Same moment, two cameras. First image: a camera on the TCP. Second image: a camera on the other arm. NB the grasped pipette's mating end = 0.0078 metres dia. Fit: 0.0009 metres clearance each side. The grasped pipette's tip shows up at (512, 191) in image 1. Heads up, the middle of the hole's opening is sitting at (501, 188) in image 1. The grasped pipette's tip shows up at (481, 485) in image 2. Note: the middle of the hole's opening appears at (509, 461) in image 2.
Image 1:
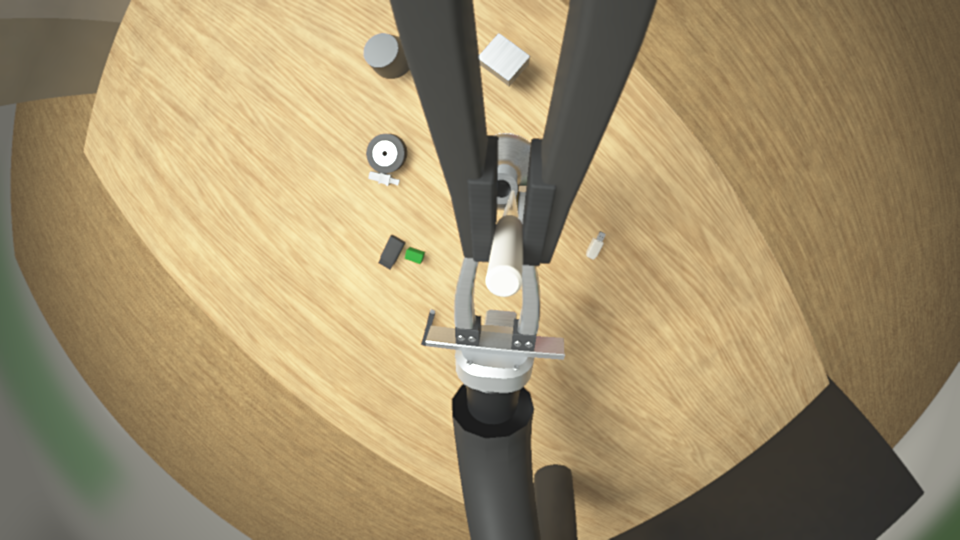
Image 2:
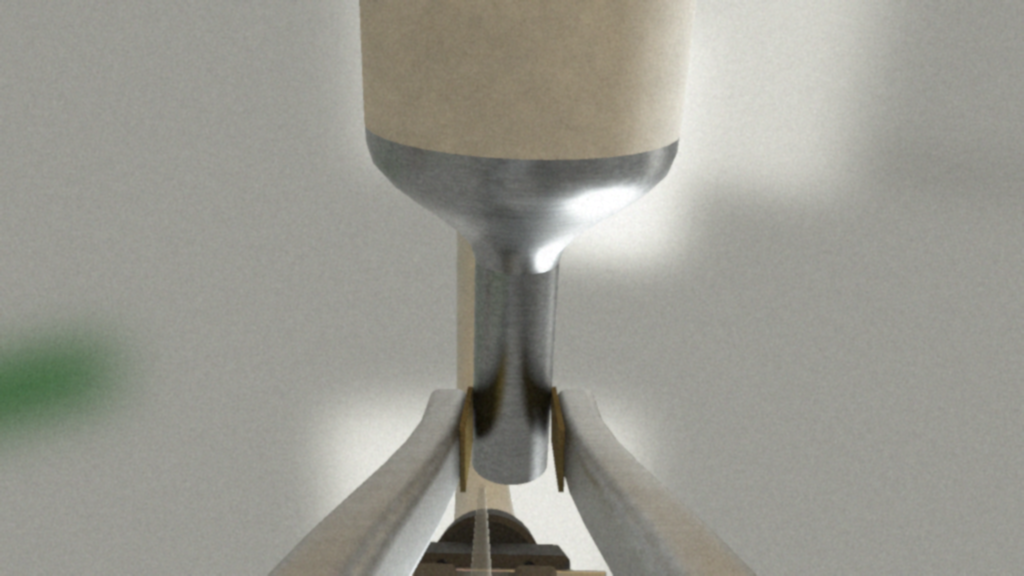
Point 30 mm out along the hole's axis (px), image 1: (498, 199)
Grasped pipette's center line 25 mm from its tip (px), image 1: (511, 208)
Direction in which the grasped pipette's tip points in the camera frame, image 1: [0.11, -0.48, 0.87]
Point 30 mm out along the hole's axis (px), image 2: (505, 569)
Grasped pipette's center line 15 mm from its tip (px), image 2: (481, 545)
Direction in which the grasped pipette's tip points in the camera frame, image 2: [0.02, -0.96, -0.29]
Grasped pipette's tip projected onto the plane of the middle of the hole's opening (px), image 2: (482, 461)
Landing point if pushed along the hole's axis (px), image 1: (513, 189)

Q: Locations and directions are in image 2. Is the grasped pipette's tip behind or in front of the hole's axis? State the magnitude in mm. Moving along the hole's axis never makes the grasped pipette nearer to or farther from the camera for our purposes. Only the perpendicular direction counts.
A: 0.2 mm in front

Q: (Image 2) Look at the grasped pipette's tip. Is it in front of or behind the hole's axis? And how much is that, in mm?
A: 0.2 mm in front

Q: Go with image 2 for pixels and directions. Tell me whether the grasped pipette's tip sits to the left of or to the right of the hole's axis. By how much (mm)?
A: 5.9 mm left

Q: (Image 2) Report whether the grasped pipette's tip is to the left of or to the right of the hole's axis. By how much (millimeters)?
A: 5.9 mm left

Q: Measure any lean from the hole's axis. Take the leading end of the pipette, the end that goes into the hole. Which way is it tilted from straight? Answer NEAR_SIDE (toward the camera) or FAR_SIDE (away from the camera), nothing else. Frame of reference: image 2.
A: FAR_SIDE

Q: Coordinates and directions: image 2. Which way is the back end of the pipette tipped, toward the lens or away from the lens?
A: Toward the lens

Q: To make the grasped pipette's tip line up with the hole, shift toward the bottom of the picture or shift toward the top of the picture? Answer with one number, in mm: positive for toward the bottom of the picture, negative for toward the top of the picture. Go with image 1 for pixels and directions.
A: -0.4
